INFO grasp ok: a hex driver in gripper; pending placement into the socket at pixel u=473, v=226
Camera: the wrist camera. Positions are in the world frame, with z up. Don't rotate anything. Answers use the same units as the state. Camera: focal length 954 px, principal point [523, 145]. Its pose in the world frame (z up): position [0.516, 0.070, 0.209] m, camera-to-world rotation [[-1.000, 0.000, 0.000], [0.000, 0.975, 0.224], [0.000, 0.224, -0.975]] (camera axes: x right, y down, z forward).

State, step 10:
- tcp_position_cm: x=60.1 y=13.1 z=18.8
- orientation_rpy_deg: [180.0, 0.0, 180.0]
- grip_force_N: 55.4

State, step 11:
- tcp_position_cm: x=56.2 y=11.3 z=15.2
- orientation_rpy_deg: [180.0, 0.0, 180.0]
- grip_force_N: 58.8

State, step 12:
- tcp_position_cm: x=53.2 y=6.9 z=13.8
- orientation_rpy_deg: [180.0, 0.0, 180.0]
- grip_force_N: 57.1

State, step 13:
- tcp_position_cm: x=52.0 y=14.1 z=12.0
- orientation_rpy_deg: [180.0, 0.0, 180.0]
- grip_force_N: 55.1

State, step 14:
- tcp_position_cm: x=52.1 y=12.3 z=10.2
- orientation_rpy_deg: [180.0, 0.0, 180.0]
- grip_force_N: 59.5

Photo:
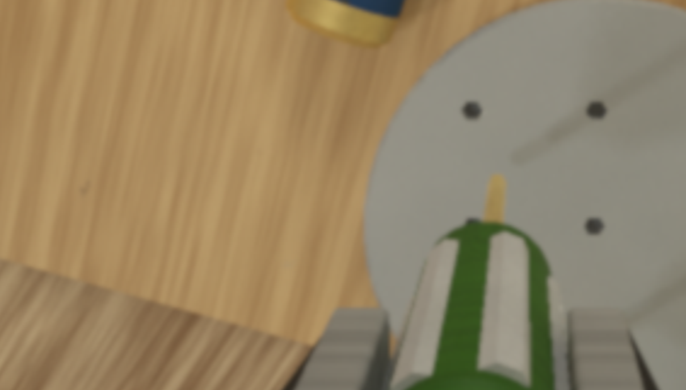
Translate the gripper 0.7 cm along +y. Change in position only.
x=0.0 y=0.7 z=0.0

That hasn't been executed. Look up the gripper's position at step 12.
x=53.2 y=6.9 z=13.8

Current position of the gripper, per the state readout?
x=52.1 y=12.3 z=10.2

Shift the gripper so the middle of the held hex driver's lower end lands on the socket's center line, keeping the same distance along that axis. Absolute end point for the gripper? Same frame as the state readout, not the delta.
x=52.7 y=13.6 z=10.2
